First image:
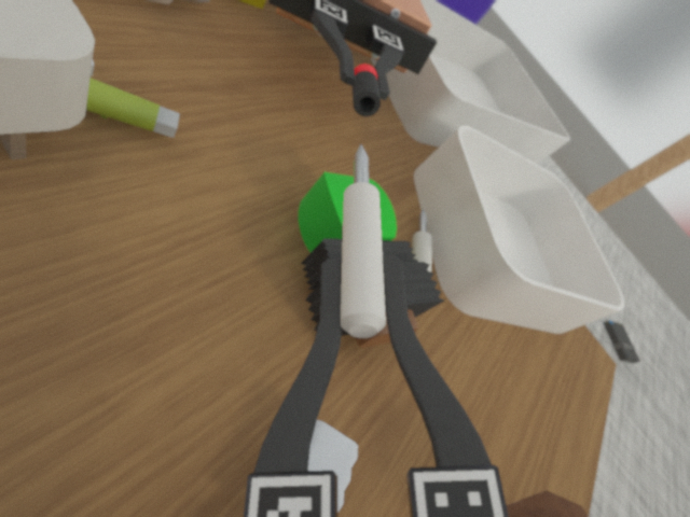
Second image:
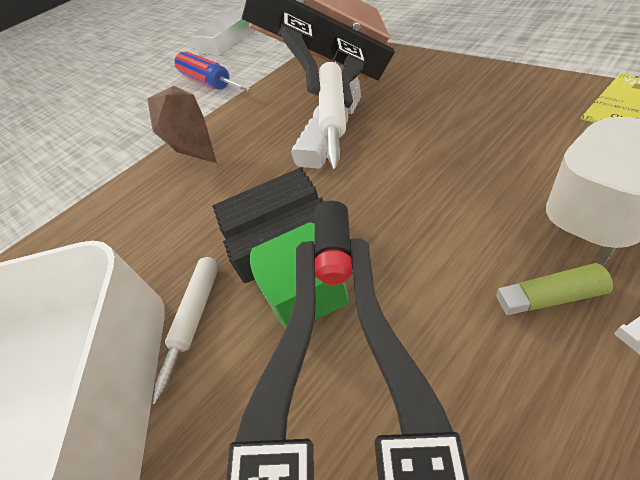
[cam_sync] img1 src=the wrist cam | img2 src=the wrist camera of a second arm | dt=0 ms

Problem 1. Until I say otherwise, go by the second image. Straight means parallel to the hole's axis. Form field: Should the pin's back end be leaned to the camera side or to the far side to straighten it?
The back end should be leaned 4° to the camera side.

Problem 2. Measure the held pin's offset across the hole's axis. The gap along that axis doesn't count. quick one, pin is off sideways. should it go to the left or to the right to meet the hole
to the left

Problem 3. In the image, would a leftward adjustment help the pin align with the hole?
Yes

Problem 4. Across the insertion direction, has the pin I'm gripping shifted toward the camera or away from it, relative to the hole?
It has shifted away from the camera.

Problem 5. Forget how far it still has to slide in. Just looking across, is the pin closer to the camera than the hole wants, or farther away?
farther away
